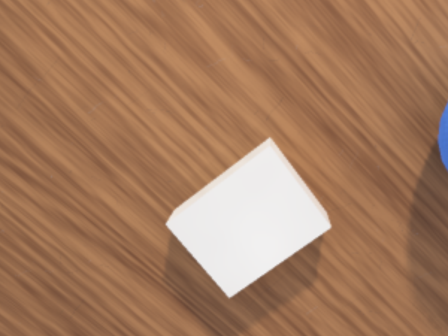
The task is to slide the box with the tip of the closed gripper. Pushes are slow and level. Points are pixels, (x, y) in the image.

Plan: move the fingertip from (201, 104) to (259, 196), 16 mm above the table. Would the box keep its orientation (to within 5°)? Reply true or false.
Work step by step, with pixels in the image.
In the image, it goes mostly down.
The center of mass is at (249, 218).
The push's line passes right of the center of mass.
Pushing down, right of the center of mass, turns it clockwise.
Answer: false
